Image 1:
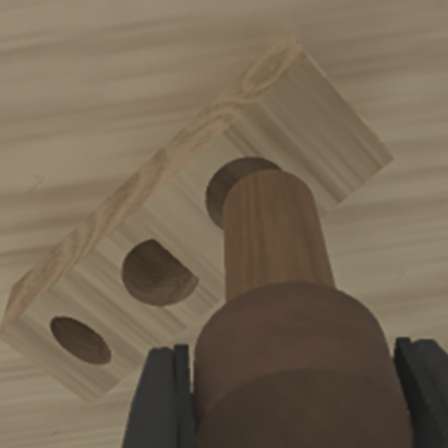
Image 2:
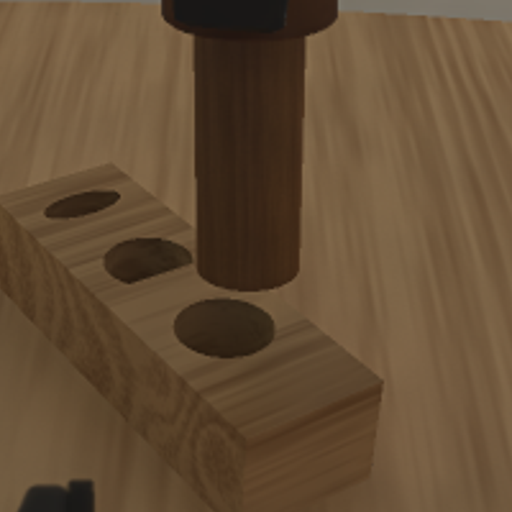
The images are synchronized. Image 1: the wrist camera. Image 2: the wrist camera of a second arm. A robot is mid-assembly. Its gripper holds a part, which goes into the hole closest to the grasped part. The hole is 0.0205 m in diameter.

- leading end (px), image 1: [269, 211]
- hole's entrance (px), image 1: [248, 197]
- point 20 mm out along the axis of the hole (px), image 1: [259, 236]
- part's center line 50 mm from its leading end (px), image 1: [289, 360]
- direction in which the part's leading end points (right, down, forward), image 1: [0.02, -0.54, 0.84]
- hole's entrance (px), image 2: [224, 327]
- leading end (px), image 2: [247, 266]
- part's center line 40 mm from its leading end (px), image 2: [249, 68]
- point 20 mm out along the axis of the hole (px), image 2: [228, 242]
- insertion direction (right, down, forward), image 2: [-0.02, 0.80, 0.60]
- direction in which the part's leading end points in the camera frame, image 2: [0.01, 0.84, 0.54]
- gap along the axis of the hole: 16.6 mm
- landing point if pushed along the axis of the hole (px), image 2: [243, 336]
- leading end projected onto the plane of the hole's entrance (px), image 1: [259, 180]

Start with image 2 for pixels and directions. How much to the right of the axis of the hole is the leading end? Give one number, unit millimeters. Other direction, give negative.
3.9

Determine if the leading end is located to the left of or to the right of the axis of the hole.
right

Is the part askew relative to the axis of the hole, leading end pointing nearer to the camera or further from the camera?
nearer

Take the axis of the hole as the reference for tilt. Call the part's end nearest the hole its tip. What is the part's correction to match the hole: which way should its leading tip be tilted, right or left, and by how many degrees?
Left, 2 degrees

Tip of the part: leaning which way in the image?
Right

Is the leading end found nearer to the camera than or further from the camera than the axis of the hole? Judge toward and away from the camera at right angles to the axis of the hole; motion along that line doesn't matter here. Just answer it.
nearer

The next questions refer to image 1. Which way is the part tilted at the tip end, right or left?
Right

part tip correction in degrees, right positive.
-4
